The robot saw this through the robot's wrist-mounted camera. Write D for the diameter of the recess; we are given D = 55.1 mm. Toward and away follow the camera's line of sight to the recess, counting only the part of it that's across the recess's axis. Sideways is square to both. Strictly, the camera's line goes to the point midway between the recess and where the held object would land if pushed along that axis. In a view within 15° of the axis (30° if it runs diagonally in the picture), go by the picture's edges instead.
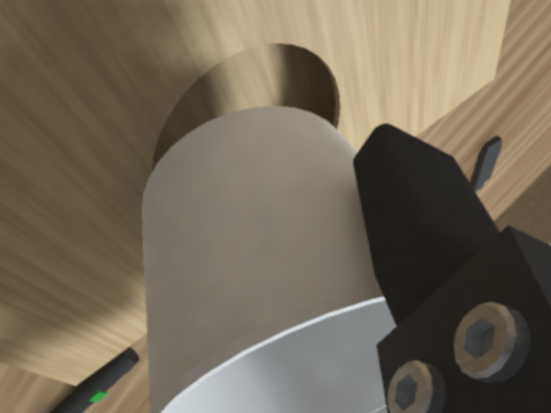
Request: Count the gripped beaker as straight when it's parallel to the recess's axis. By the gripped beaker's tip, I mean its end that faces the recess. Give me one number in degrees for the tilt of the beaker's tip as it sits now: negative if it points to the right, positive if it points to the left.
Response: -12.8°

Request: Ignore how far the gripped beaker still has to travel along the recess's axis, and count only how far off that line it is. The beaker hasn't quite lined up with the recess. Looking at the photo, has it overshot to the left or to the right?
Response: It has overshot to the left.

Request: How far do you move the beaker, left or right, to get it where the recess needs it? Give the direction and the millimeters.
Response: 8 mm right
